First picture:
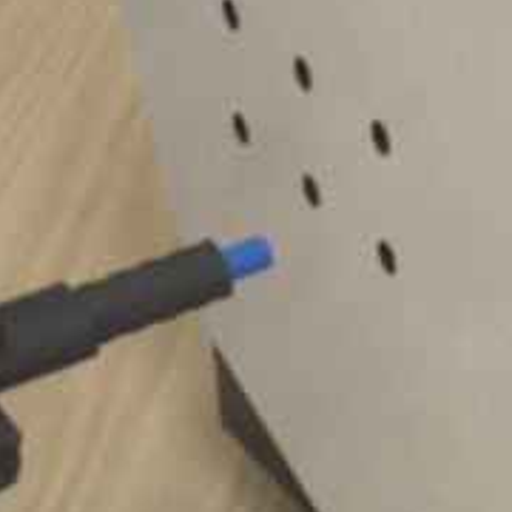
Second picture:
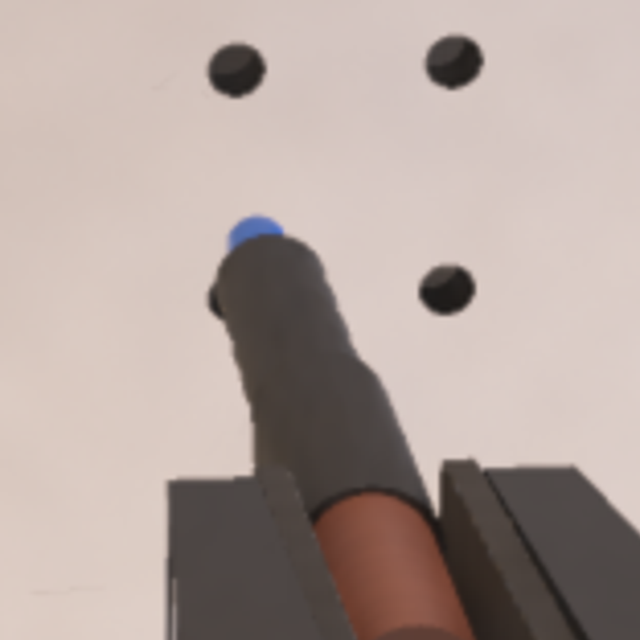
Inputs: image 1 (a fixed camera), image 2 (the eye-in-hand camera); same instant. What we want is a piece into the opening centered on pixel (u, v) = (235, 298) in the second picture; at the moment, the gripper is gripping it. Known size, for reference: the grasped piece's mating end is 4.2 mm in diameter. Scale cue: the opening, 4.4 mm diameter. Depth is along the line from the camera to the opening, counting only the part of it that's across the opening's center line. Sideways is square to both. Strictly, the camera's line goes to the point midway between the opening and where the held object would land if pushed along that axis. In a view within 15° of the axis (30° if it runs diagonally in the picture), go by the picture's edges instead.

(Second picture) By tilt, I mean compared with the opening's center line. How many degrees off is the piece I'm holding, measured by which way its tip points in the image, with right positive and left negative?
2°
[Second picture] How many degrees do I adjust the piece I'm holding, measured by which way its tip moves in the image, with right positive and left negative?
-2°
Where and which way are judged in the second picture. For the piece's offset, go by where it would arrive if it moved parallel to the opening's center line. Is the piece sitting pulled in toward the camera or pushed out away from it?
Pulled in toward the camera, 10 mm.
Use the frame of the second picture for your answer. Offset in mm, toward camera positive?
10 mm
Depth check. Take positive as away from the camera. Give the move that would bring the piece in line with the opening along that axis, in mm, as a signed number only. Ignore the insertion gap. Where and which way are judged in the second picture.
+10
